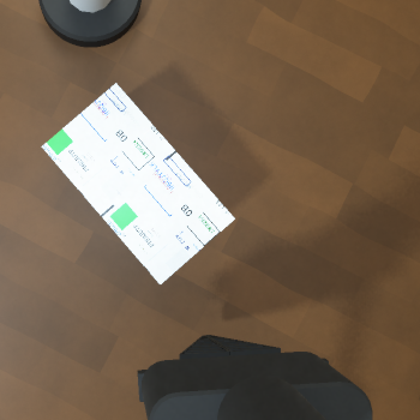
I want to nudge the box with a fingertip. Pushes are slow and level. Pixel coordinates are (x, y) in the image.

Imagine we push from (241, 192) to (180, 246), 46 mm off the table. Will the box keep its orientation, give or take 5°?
No.
